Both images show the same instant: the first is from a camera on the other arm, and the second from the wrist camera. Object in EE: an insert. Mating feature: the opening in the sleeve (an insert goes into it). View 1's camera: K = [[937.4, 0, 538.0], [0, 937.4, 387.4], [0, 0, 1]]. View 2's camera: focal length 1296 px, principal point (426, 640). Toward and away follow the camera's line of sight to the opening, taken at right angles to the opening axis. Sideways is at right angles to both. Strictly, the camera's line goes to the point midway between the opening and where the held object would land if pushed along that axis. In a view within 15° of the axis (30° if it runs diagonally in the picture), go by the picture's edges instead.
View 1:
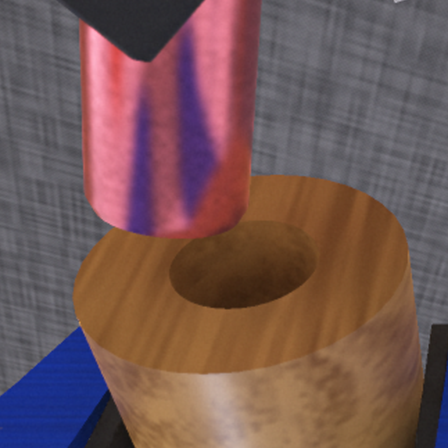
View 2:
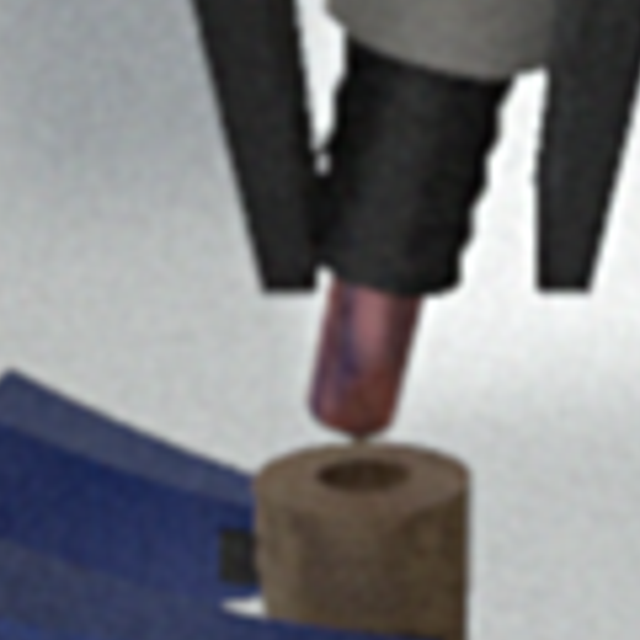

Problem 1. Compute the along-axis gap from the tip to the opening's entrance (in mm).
6 mm
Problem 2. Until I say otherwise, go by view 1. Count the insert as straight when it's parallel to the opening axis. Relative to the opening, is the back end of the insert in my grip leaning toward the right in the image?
Yes
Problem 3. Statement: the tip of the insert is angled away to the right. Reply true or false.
false
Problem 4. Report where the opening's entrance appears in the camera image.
(245, 262)
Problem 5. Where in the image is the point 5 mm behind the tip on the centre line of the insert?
(169, 141)
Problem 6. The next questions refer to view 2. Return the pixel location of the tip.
(349, 415)
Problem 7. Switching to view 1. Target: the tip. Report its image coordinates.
(168, 210)
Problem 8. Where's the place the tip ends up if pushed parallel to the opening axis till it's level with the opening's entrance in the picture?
(189, 275)
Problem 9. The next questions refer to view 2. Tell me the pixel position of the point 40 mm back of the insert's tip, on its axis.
(429, 61)
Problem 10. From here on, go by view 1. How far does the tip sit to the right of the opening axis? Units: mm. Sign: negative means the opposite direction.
-4
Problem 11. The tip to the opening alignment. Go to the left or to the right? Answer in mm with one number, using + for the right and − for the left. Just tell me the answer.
4
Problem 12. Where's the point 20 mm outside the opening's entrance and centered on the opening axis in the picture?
(174, 1)
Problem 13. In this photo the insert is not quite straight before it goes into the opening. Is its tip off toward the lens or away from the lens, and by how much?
Toward the lens, 8.1°
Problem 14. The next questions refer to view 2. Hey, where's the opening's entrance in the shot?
(363, 475)
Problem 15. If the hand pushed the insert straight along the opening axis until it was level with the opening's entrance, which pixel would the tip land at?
(351, 463)
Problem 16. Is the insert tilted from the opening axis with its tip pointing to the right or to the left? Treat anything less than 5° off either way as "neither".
left
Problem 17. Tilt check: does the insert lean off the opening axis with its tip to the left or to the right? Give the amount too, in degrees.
left, 12.7°
